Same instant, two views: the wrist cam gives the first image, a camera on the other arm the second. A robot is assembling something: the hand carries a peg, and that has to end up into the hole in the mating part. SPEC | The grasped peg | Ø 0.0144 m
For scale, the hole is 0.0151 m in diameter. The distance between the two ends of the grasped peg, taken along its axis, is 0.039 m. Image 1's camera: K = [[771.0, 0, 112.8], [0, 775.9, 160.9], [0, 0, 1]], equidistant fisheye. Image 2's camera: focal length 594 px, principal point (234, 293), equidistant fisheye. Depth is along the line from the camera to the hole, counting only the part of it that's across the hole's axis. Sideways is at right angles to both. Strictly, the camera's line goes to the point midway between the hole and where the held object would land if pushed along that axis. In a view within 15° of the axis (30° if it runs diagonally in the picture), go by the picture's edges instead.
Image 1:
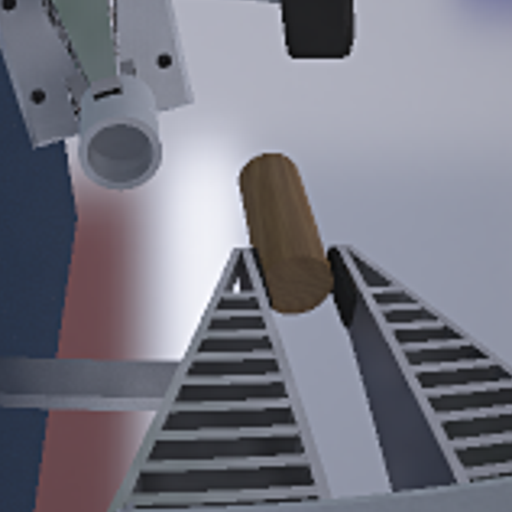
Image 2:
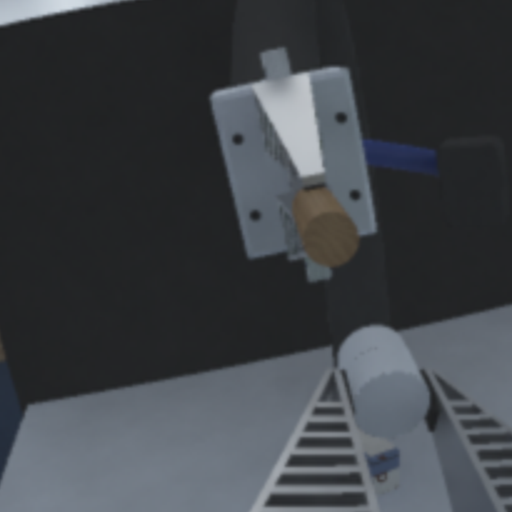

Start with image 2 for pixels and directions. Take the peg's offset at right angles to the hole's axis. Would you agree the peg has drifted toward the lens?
Yes

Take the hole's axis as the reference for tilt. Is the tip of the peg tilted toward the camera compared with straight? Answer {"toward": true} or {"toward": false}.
{"toward": true}

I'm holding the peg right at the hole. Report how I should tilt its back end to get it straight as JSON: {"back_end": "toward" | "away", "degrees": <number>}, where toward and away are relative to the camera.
{"back_end": "toward", "degrees": 3}
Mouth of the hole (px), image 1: (120, 154)
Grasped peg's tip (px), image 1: (269, 179)
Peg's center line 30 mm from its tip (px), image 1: (289, 258)
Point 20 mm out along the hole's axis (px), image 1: (122, 202)
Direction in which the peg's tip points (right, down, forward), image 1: [0.03, -0.50, 0.87]
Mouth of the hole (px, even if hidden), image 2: (372, 357)
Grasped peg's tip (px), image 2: (331, 239)
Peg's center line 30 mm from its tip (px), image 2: (317, 213)
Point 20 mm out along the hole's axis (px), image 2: (359, 325)
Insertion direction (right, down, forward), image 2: [-0.01, 0.39, -0.92]
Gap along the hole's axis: 2.3 mm
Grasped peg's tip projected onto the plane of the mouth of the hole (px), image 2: (332, 242)
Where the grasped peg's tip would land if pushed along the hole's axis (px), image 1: (267, 174)
